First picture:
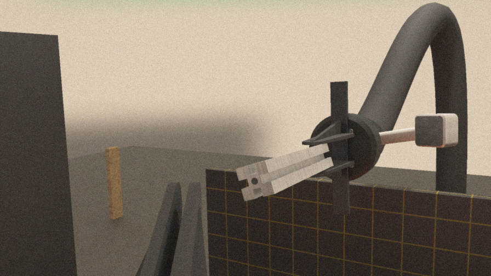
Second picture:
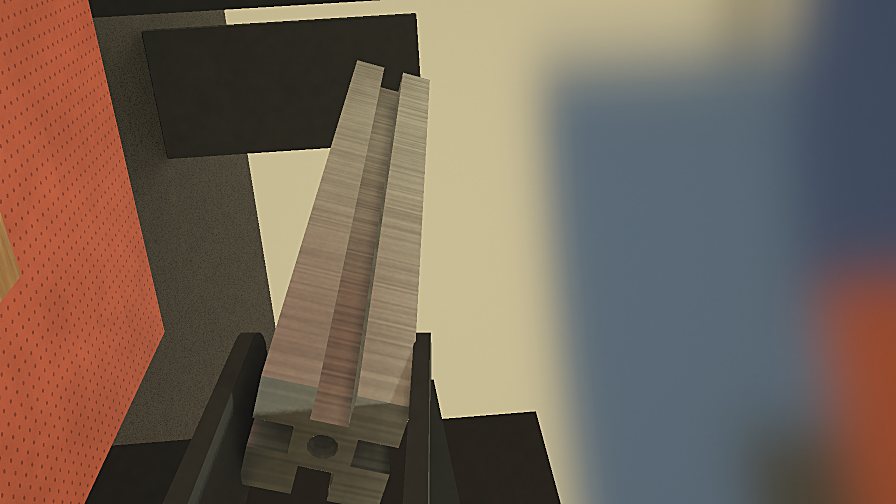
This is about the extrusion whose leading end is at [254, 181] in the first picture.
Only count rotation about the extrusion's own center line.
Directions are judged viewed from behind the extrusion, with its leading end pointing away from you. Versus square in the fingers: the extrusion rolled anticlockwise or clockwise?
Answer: clockwise
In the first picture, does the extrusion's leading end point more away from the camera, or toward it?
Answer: toward
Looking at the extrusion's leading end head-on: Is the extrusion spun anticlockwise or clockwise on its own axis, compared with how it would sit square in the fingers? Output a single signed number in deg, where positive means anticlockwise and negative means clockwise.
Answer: +16
